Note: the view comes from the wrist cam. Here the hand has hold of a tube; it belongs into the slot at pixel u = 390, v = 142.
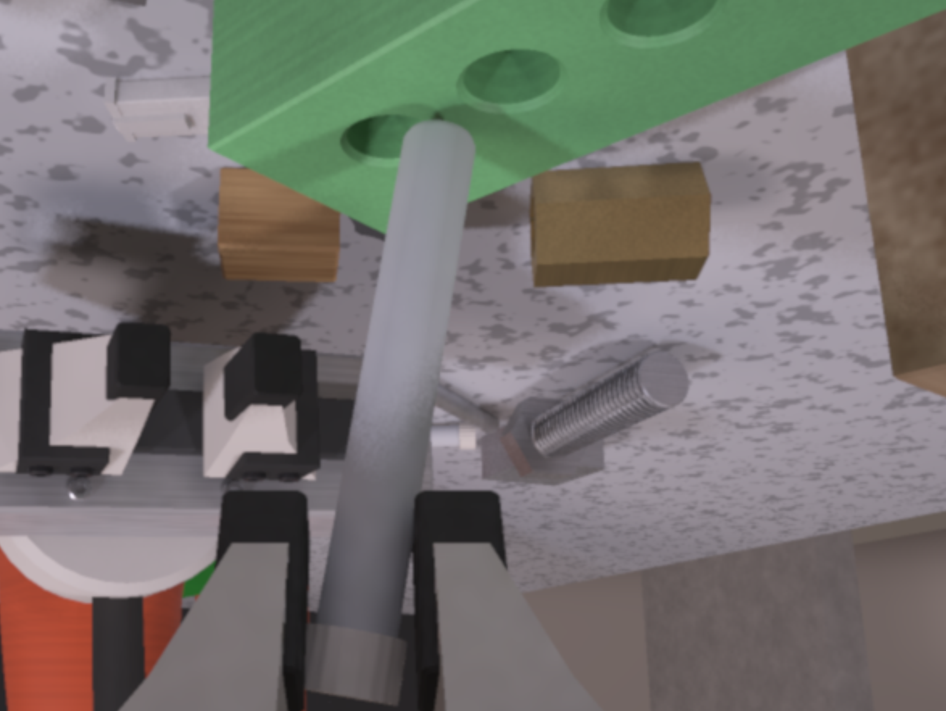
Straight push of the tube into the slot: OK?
Not yet. Swing the tube's tail end 10 deg right, pivoting on its tip. Shift the tube 7 mm left and 8 mm away from the camera. Then push it straight in.
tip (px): (440, 139)
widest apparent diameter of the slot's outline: 87 px
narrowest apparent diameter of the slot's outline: 46 px
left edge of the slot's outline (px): (346, 143)
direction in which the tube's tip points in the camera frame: [0.17, -0.95, 0.27]
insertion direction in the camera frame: [0.00, -0.97, 0.26]
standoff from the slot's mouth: 4 mm
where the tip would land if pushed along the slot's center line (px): (439, 110)
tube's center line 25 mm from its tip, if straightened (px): (444, 318)
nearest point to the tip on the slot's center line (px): (390, 169)
